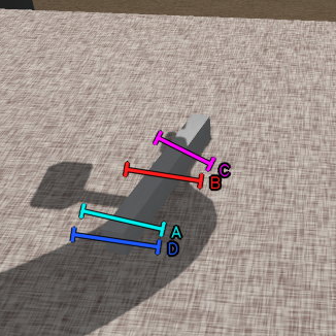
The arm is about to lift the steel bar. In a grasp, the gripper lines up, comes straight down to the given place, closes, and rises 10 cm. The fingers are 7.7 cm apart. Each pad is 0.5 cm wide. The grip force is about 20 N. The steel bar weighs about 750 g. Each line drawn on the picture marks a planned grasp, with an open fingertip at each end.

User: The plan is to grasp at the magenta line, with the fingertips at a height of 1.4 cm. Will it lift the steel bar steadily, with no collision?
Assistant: No
